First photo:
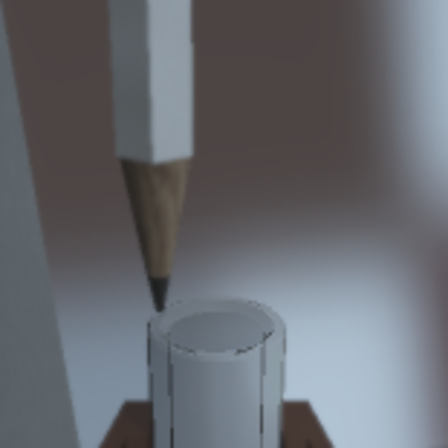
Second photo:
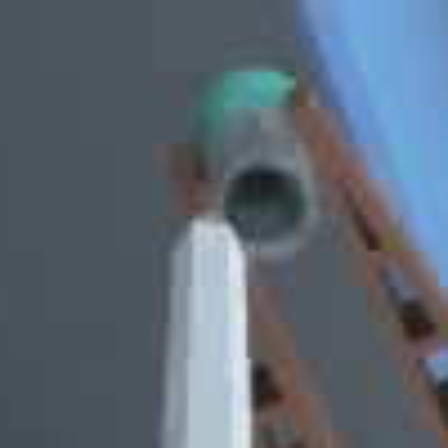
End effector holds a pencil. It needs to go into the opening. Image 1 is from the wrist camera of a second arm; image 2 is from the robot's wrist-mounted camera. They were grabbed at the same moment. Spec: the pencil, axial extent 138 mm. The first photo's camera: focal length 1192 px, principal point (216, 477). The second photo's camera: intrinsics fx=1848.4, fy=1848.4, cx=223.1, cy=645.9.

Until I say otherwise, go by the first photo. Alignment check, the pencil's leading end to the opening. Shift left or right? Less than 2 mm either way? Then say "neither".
right
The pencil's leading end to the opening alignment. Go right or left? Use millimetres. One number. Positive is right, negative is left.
6.6
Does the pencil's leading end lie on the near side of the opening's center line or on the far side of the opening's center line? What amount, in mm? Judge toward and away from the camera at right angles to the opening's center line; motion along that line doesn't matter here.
far side, 3.5 mm
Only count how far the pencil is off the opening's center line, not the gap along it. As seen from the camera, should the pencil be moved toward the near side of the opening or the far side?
near
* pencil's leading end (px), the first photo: (159, 311)
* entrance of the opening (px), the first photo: (216, 325)
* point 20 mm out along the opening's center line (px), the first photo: (216, 156)
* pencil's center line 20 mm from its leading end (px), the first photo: (154, 144)
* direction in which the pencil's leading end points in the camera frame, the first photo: [0.00, 0.83, 0.56]
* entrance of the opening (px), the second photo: (260, 208)
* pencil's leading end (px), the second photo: (208, 208)
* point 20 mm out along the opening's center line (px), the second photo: (264, 254)
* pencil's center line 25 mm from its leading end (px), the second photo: (208, 265)
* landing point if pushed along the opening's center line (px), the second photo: (208, 207)
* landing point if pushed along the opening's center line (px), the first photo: (159, 312)
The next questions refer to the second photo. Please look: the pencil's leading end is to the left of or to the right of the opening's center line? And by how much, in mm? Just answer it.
left, 7.5 mm
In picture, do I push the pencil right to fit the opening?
Yes
